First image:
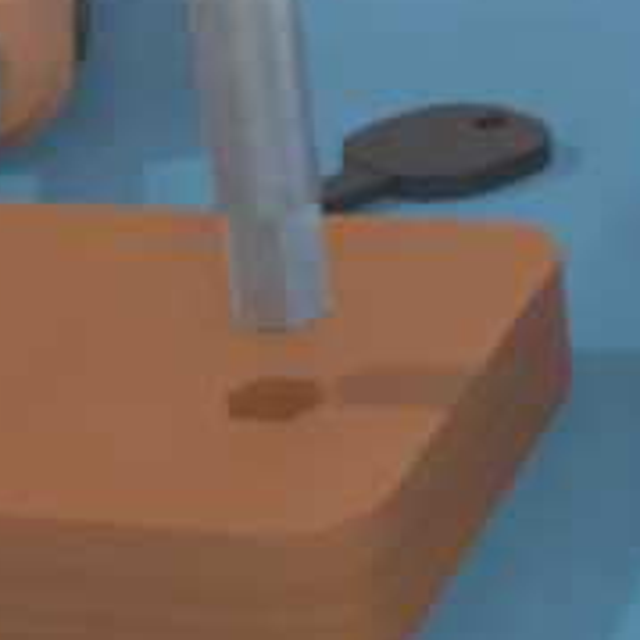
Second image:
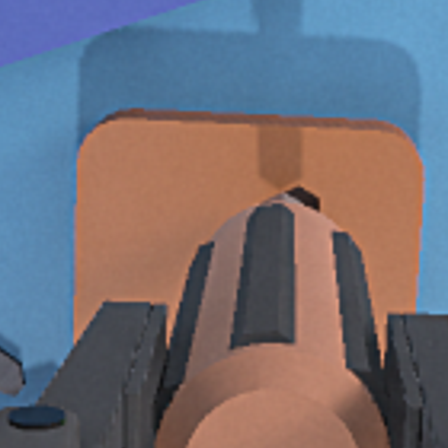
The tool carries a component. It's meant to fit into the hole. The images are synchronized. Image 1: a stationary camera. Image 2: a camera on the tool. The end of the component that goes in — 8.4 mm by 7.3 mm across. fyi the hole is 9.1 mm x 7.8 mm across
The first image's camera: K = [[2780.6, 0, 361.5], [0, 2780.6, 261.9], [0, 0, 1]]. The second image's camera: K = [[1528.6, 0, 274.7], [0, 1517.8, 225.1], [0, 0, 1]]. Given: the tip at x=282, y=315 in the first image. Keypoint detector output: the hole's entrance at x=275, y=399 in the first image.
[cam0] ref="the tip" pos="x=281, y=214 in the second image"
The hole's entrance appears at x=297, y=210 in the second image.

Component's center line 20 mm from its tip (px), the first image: x=253, y=77
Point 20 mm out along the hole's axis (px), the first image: x=246, y=163
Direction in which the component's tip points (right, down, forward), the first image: [0.10, 0.92, 0.38]
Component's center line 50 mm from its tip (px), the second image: x=279, y=289
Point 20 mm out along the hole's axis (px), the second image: x=297, y=235
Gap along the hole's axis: 6.1 mm
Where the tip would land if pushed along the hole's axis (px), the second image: x=282, y=207
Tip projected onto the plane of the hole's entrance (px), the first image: x=291, y=384
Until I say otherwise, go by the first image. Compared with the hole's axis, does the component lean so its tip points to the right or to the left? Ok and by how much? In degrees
0°
